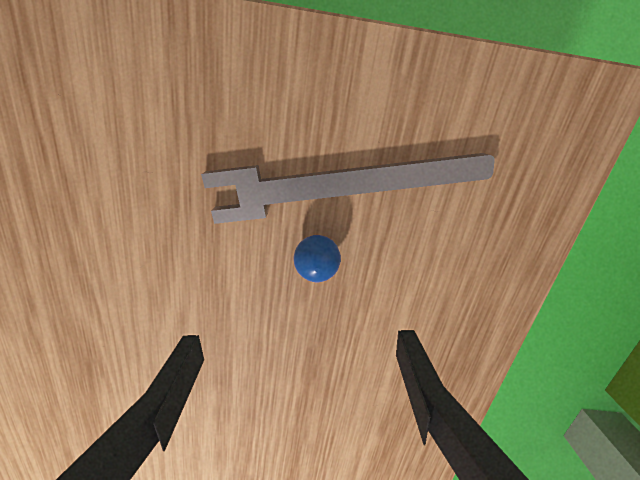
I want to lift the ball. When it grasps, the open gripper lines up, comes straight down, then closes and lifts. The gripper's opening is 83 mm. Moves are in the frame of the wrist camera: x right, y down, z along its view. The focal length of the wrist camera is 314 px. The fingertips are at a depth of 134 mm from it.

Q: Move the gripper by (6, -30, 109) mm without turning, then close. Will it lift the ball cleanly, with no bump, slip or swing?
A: Yes.

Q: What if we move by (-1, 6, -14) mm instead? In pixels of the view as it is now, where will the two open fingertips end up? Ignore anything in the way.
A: (185, 377) and (404, 371)

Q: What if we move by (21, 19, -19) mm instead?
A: (241, 415) and (467, 410)

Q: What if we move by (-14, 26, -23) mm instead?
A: (137, 442) and (371, 436)

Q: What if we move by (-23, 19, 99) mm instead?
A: (220, 327) and (332, 324)
